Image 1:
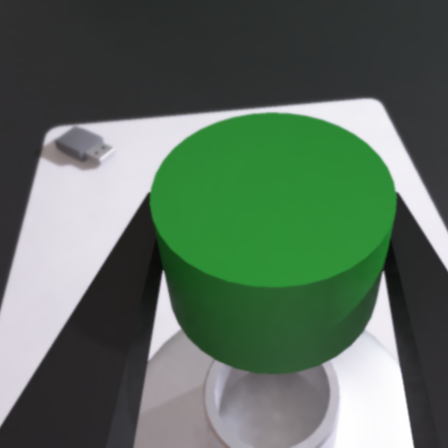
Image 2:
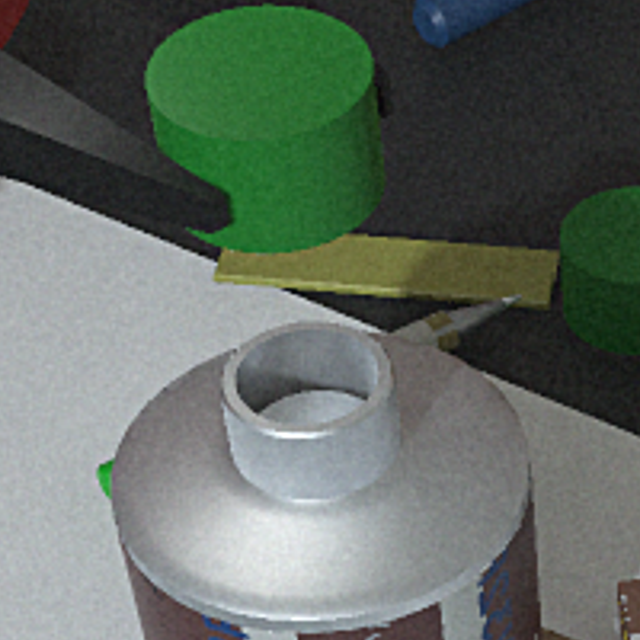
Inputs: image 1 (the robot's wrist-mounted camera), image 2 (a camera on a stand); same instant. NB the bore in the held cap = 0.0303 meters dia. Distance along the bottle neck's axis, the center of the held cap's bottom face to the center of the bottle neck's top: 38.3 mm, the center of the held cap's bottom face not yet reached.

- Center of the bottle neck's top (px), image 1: (272, 388)
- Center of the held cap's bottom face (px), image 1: (273, 275)
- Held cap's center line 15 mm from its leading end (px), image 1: (273, 212)
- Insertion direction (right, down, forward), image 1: [0.00, 0.76, 0.65]
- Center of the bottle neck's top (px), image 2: (306, 376)
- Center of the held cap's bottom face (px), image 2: (277, 185)
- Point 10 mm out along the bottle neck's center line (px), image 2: (299, 329)
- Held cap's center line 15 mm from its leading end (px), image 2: (264, 102)
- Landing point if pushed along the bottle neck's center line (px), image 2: (306, 376)
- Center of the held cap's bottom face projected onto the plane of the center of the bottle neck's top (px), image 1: (273, 388)

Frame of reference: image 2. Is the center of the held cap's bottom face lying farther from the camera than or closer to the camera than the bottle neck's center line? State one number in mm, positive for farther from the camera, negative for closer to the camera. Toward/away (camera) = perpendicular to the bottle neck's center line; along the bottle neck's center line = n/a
-0.1

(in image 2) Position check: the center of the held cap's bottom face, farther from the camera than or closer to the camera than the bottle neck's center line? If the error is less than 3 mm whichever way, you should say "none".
none

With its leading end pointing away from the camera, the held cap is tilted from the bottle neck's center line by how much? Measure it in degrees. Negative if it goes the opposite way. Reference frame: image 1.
0

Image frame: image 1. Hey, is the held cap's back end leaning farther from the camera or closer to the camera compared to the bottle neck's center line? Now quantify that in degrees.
0°
